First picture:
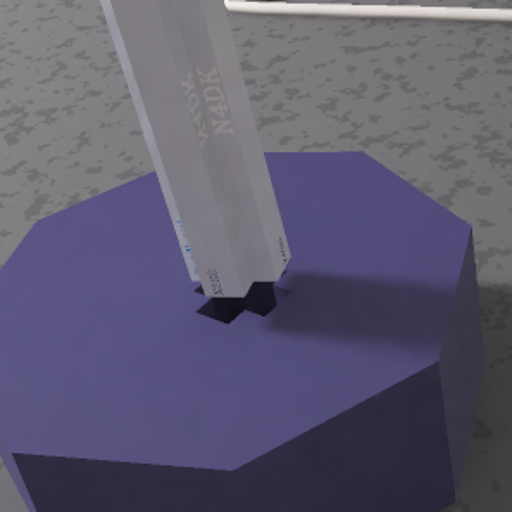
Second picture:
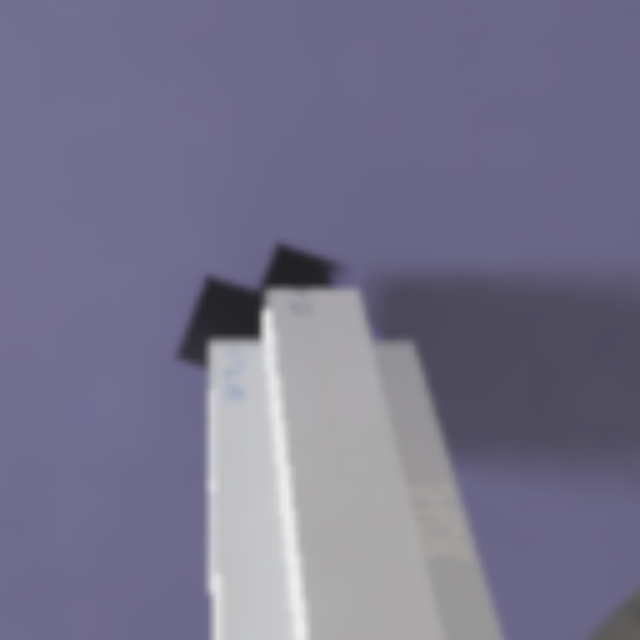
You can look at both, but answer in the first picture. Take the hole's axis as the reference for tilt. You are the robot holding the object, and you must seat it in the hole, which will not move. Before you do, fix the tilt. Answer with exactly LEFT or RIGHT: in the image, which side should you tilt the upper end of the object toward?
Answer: RIGHT
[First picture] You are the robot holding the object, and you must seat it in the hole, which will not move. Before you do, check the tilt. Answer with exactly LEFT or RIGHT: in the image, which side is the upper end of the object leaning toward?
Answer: LEFT
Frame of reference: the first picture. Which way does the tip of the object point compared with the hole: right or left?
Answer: Right
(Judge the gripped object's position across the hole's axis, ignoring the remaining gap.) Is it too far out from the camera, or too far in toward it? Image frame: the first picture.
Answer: Too far in toward the camera, 1.8 mm.
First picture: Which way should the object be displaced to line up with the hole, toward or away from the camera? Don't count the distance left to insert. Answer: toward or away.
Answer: away
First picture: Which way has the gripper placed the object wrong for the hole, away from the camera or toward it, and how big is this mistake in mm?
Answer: Toward the camera, 1.8 mm.
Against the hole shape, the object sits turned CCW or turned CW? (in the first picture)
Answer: CCW
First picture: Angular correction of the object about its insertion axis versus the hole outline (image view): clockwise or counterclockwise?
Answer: clockwise
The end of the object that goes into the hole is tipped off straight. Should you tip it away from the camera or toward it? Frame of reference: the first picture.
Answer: away
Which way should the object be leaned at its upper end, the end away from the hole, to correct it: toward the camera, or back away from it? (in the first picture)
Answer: Toward the camera
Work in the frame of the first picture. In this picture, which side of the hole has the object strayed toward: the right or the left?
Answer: It has strayed toward the right.
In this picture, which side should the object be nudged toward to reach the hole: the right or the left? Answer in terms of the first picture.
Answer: It should be nudged toward the left.
